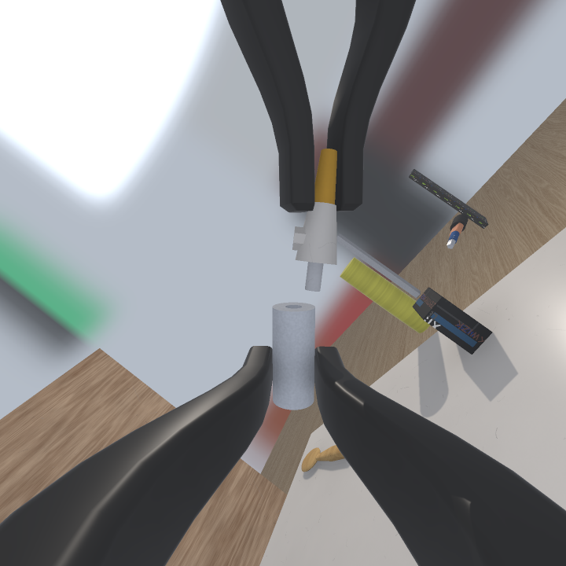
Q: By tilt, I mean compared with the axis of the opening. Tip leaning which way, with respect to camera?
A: Toward the camera.
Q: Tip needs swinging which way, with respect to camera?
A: Away from the camera.
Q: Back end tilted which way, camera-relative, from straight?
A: Away from the camera.
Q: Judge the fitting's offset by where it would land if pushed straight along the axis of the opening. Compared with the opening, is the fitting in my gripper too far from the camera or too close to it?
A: It's too far from the camera.
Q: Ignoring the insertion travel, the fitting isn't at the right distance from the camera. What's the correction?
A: Bring it closer to the camera.
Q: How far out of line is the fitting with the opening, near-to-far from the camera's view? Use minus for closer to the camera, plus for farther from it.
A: +2.4 mm
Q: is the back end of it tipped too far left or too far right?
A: right
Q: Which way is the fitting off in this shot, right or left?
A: It's off to the right.
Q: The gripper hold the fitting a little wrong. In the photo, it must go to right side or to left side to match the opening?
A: Left side
